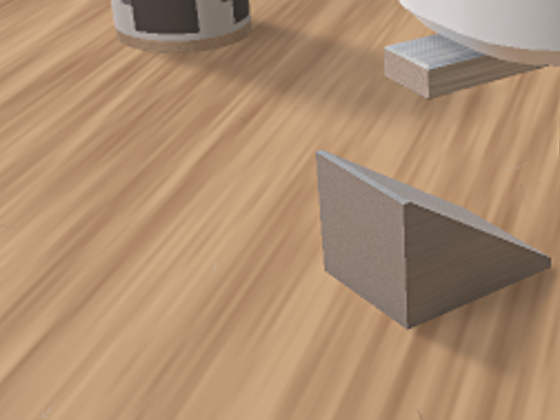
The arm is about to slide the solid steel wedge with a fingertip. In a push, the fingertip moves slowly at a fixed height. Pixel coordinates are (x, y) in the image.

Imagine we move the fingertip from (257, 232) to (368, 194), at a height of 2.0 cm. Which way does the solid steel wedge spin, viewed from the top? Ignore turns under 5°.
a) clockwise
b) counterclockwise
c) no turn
a
